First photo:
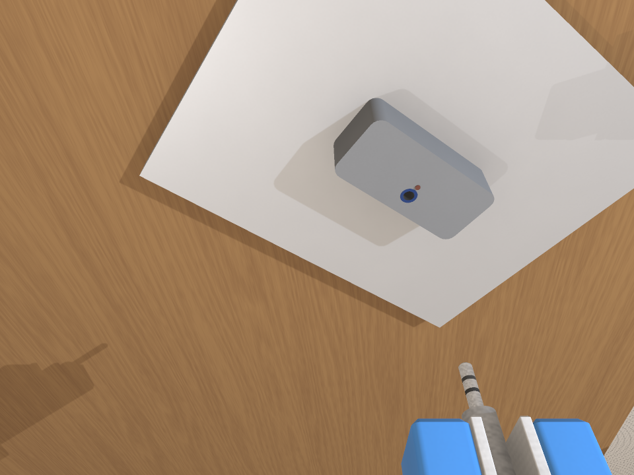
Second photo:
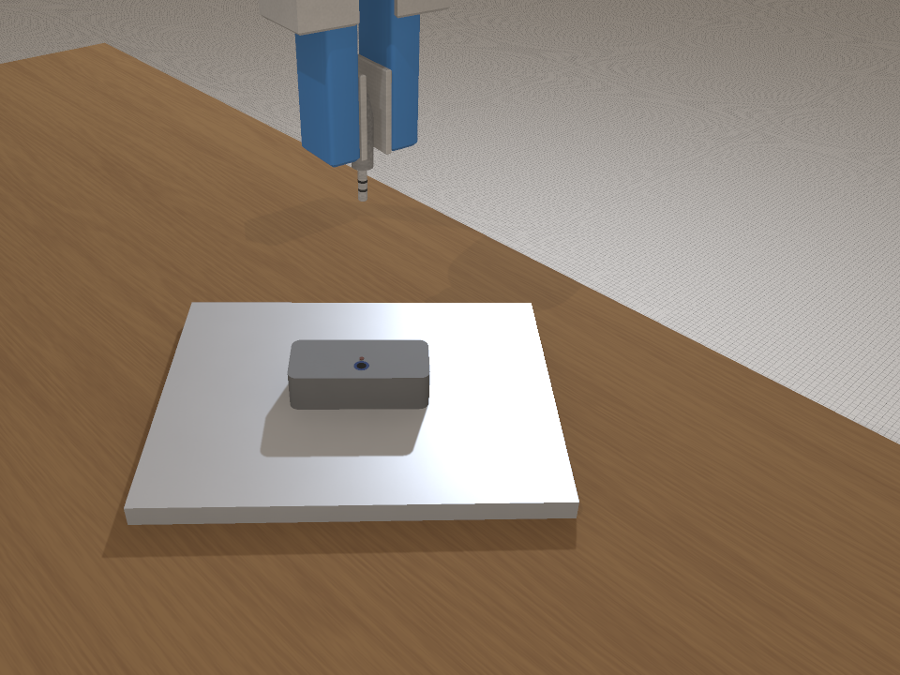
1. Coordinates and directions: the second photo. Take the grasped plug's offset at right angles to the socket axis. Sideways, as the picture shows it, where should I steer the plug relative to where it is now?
Further left

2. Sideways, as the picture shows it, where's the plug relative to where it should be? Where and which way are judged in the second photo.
Too far right

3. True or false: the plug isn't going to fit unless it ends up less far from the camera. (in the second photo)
True
